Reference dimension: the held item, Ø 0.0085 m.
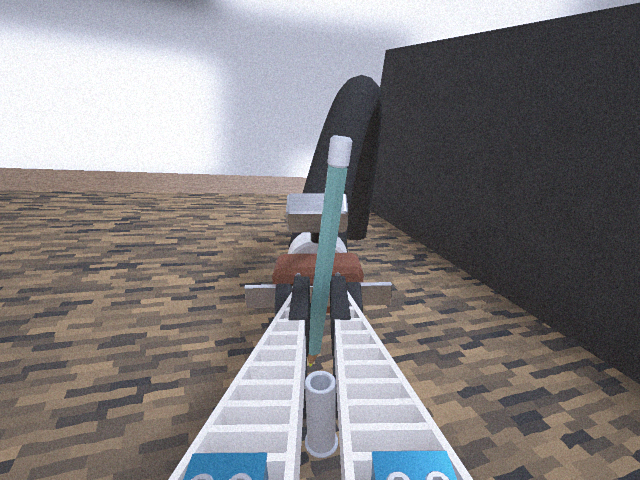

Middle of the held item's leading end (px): (310, 365)
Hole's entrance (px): (320, 381)
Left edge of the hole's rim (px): (310, 381)
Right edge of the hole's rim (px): (330, 381)
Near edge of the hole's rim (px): (320, 389)
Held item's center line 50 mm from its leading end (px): (322, 279)
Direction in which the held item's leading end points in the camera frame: [-0.12, 0.92, 0.38]
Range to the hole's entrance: 19.2 cm
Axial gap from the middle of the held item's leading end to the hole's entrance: 10 mm
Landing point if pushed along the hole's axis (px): (310, 381)
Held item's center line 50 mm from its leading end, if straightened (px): (307, 278)
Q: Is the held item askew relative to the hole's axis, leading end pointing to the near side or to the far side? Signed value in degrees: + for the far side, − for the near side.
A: 1
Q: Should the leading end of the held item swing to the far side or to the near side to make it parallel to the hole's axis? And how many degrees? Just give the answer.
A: Near side, 1°
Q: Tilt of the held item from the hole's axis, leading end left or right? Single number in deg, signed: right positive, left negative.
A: -8
